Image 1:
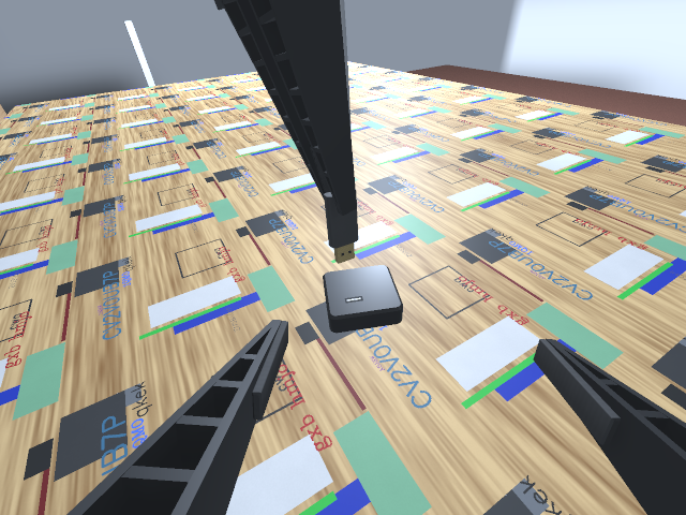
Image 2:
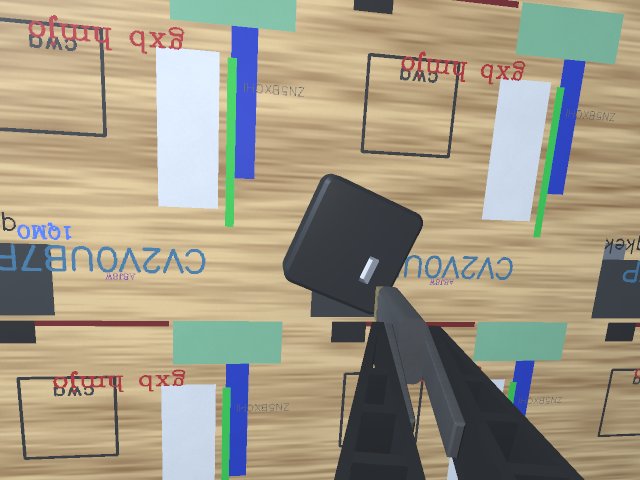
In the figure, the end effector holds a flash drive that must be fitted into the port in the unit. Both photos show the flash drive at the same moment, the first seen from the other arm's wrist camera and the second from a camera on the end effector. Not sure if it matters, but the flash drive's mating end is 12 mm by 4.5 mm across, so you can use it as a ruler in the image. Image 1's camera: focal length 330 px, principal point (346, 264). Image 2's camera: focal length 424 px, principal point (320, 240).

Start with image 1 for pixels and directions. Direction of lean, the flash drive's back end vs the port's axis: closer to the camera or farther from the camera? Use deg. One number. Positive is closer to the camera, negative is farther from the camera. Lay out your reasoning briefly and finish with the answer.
Leading end at (345, 259)
20 mm back along its center line: (342, 231)
If it were straight, that would be at (343, 232)
The difference has a component of 1.9 px farther from the camera
At about 0.92 px/mm, that's 1.9 / 0.92 = 2.1 mm
Its back end leans asin(2.1 / 20) = 6° that way, so its leading end points closer to the camera
So: -6

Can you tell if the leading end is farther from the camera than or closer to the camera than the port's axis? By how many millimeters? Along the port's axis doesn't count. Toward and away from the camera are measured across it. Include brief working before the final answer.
Image 1: leading end at (345, 259), port at (353, 299)
Image 2: leading end at (380, 302), port at (368, 270)
Let g be the gap along the axis, d the offset away from image 1's camera, and s the offset to the right in image 1
s ≈ -4.3 mm
In image 1 it looks 25.3 mm out along the axis: 0.71 g + 0.7 d + 0.01 s = 25.3
In image 2 it looks 11.6 mm out along the axis: 0.36 g - 0.89 d - 0.26 s = 11.6
Solving: g = 33.8 mm, d = 1.9 mm
So: Farther, 1.9 mm

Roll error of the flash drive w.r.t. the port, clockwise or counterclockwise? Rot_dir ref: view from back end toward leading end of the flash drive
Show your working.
Across its leading end, its midline runs from (336, 262) to (353, 256)
Matched to the port, that would run from (335, 260) to (354, 258)
So it's rolled about 22° counterclockwise
So: Counterclockwise

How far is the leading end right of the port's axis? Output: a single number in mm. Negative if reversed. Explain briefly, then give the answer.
Leading end at (345, 259), port at (353, 299)
Gap along the axis ≈ 33.7 mm
Pushed straight in, it lands at (347, 297)
Its miss has a component of 6.2 px left
Scale that way ≈ 1.45 px/mm
Offset = 6.2 / 1.45 = 4.3 mm
So: -4.3
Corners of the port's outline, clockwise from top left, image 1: (344, 298), (362, 295), (363, 300), (345, 303)
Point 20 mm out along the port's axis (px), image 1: (352, 277)
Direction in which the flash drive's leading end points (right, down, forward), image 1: [0.06, 0.84, 0.54]
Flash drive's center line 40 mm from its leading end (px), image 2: (407, 345)
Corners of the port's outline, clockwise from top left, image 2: (370, 256), (379, 260), (367, 284), (358, 280)
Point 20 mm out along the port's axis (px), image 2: (381, 283)
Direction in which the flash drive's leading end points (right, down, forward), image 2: [-0.04, -0.15, 0.99]
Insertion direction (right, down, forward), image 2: [-0.13, -0.20, 0.97]
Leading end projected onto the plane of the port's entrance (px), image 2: (360, 276)
